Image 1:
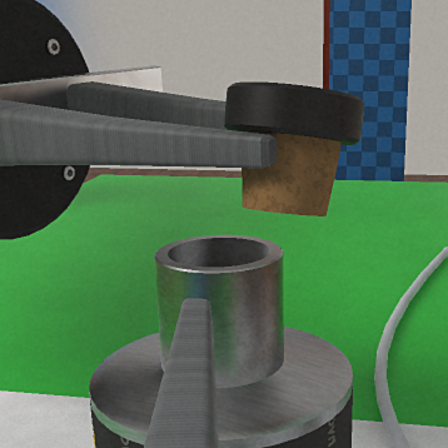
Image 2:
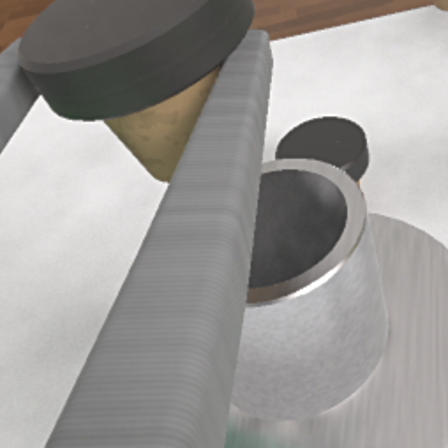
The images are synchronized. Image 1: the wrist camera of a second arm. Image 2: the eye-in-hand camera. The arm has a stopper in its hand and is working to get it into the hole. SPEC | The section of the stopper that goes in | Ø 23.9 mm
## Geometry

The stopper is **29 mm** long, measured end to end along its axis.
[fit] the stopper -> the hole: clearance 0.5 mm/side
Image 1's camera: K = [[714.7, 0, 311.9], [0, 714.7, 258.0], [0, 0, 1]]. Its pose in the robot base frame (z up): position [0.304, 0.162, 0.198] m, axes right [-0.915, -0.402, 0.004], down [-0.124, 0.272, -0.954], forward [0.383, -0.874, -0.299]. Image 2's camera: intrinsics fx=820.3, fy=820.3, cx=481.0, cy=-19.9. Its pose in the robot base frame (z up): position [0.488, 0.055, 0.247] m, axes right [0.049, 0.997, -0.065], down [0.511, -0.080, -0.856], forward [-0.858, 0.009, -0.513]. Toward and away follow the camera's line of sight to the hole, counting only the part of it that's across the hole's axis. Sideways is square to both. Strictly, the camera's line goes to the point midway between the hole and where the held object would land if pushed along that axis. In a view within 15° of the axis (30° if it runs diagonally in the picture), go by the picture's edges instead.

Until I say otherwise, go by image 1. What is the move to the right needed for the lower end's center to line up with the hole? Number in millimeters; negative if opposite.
-16
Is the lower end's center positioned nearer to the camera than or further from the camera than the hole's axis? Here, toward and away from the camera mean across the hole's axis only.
Further
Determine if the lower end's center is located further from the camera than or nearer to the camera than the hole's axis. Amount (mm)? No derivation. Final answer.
4 mm further
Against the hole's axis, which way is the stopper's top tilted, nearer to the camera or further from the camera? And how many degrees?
10° further
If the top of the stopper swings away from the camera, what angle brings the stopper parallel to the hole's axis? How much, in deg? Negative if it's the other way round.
-10
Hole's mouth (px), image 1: (219, 251)
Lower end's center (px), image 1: (284, 211)
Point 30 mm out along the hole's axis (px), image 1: (214, 127)
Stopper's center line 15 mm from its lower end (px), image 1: (290, 150)
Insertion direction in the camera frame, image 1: [0.00, 0.95, 0.30]
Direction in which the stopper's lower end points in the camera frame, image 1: [-0.11, 0.99, 0.11]
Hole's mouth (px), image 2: (270, 224)
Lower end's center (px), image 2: (207, 137)
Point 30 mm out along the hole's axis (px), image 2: (229, 77)
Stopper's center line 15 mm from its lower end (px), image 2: (166, 68)
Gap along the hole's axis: 9 mm
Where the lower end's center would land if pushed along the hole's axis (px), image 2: (219, 175)
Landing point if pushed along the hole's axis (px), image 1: (284, 245)
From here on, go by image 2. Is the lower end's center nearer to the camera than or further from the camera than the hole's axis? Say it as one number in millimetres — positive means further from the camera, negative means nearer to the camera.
16
